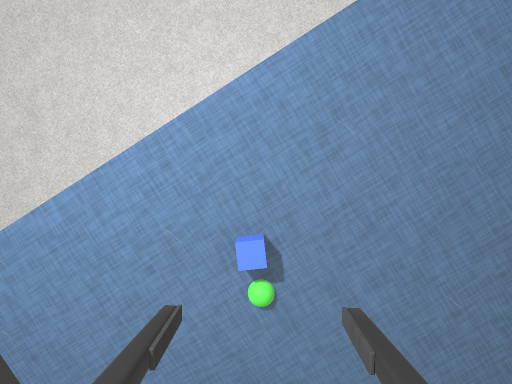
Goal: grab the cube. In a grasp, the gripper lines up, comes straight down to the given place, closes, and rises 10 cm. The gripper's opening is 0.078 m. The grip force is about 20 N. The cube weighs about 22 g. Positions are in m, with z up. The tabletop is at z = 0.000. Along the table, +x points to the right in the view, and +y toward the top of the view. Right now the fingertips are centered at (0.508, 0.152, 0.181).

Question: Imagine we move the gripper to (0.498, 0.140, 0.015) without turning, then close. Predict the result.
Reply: It's held firmly, and lifts cleanly.

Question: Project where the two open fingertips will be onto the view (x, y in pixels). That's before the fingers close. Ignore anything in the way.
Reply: (215, 250) and (289, 251)

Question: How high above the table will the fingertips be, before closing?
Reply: 0.015 m

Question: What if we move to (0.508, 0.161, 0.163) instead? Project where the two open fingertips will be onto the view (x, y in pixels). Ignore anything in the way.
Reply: (190, 281) and (333, 283)

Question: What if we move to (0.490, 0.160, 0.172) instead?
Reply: (152, 288) and (301, 290)
